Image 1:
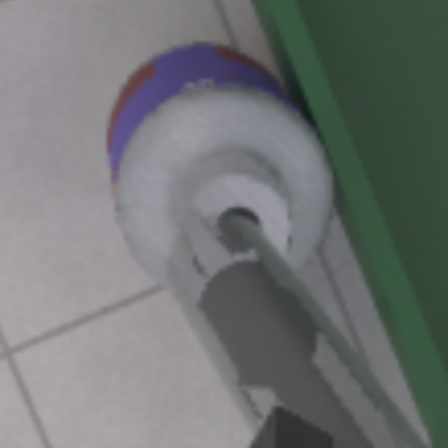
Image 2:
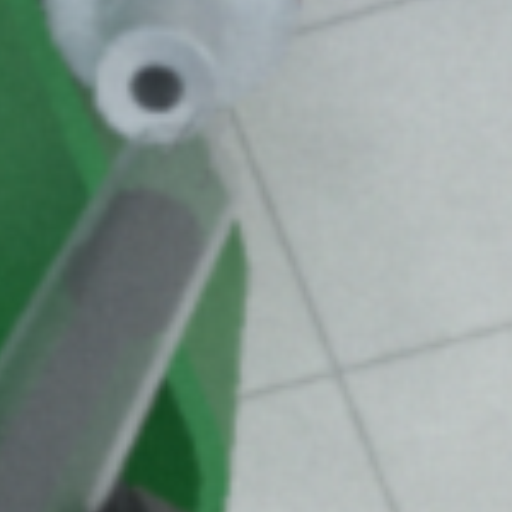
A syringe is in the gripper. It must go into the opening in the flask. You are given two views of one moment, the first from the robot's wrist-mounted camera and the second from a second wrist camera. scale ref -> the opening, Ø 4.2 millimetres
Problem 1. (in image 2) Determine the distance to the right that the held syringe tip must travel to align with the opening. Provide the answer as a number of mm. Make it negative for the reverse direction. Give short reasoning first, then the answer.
Tip at (210, 121), opening at (156, 88)
Gap along the axis ≈ 3.0 mm
Pushed straight in, it lands at (212, 104)
Its miss has a component of 57.7 px to the right
Scale that way ≈ 13.28 px/mm
Offset = 57.7 / 13.28 = 4.3 mm
So: -4.3

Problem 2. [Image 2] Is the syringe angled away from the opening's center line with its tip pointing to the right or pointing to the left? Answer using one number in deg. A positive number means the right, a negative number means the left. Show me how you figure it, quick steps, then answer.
Tip at (210, 121)
50 mm back along its center line: (58, 409)
If it were straight, that would be at (164, 494)
The difference has a component of 116.6 px to the left
At about 17.13 px/mm, that's 116.6 / 17.13 = 6.8 mm
Its back end leans asin(6.8 / 50) = 8° that way, so its tip points to the right
So: +8

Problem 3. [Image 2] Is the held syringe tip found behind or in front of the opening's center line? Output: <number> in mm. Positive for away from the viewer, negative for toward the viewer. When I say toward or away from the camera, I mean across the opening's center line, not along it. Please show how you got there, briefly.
Tip at (210, 121), opening at (156, 88)
Gap along the axis ≈ 3.0 mm
Pushed straight in, it lands at (212, 104)
Its miss has a component of 7.3 px away from the viewer
Scale that way ≈ 11.9 px/mm
Offset = 7.3 / 11.9 = 0.6 mm
So: +0.6

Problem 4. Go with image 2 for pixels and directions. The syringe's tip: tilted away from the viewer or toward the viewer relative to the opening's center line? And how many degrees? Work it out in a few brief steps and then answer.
Tip at (210, 121)
50 mm back along its center line: (58, 409)
If it were straight, that would be at (164, 494)
The difference has a component of 59.9 px toward the viewer
At about 14.56 px/mm, that's 59.9 / 14.56 = 4.1 mm
Its back end leans asin(4.1 / 50) = 5° that way, so its tip points away from the viewer
So: Away, 5°

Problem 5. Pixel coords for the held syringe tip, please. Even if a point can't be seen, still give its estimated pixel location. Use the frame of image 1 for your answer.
(192, 224)

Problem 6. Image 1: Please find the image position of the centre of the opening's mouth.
(238, 229)

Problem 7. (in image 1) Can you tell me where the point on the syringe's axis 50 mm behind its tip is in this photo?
(326, 425)

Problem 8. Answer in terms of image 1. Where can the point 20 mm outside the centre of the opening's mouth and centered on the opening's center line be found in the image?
(256, 275)

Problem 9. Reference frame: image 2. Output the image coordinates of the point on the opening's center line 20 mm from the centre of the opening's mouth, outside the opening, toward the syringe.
(135, 211)

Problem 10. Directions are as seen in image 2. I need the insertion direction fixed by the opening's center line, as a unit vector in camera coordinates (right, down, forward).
[0.17, -0.35, 0.92]

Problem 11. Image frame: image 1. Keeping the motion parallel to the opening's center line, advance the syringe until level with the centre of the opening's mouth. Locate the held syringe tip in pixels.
(190, 218)
